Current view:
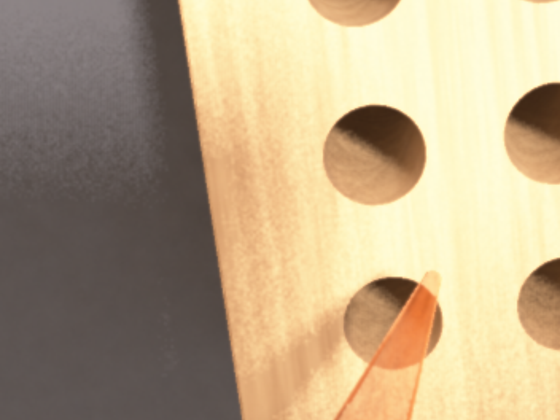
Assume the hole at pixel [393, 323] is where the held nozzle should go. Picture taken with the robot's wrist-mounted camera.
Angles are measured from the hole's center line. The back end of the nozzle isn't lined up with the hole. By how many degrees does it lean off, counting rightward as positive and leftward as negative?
-14.9°

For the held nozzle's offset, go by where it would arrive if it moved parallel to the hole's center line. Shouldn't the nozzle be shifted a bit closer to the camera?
No

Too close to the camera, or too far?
Too close.

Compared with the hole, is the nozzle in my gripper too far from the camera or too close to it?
It's too close to the camera.

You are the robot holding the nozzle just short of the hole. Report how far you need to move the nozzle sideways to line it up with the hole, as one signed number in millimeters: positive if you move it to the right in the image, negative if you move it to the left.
-4.9 mm

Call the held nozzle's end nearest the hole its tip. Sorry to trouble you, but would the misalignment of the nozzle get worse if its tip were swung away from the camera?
No

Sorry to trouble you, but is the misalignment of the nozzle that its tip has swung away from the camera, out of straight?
No

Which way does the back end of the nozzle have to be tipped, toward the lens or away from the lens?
Toward the lens
